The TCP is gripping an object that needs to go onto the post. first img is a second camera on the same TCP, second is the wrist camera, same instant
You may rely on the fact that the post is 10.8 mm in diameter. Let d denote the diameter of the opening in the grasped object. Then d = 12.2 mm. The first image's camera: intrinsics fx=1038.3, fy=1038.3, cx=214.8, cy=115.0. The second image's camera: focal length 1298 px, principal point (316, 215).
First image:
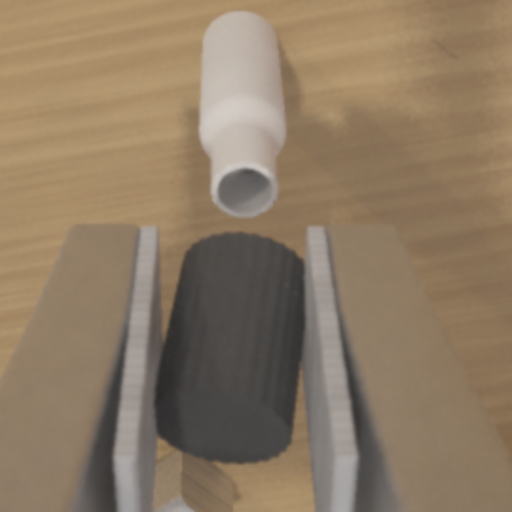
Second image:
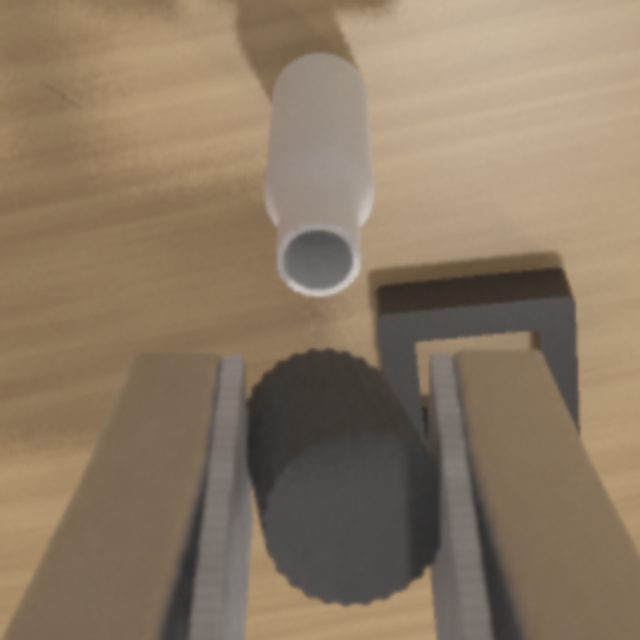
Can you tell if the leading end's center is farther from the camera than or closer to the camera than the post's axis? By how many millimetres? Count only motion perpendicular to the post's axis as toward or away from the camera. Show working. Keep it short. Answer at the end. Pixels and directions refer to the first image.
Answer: The first image: leading end at (246, 272), post at (244, 190)
The second image: leading end at (320, 424), post at (318, 260)
Let g be the gap along the axis, d the offset away from the first image's camera, and s the offset to the right in the first image
s ≈ -0.2 mm
In the first image it looks 11.0 mm out along the axis: 0.57 g + 0.82 d = 11.0
In the second image it looks 17.8 mm out along the axis: 0.5 g - 0.86 d + 0.05 s = 17.8
Solving: g = 26.7 mm, d = -5.2 mm
Answer: 5.2 mm closer
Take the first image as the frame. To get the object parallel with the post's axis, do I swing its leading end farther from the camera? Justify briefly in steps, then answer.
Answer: If it were straight, the object would be seen about 39° from end-on
It's seen about 54° from end-on
Its rear end leans 54 - 39 = 15° farther from the camera, so its leading end points closer to the camera
Answer: yes
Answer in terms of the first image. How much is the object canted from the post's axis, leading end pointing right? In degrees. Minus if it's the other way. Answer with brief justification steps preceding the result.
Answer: Leading end at (246, 272)
20 mm back along its center line: (223, 404)
If it were straight, that would be at (249, 379)
The difference has a component of 26.8 px left
At about 8.3 px/mm, that's 26.8 / 8.3 = 3.2 mm
Its rear end leans asin(3.2 / 20) = 9° that way, so its leading end points right
Answer: +9
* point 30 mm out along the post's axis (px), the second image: (316, 403)
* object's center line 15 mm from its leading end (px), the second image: (342, 482)
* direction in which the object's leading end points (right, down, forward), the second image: [-0.14, -0.22, 0.96]
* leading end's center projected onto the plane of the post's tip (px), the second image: (321, 294)
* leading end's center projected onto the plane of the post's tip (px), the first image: (242, 164)
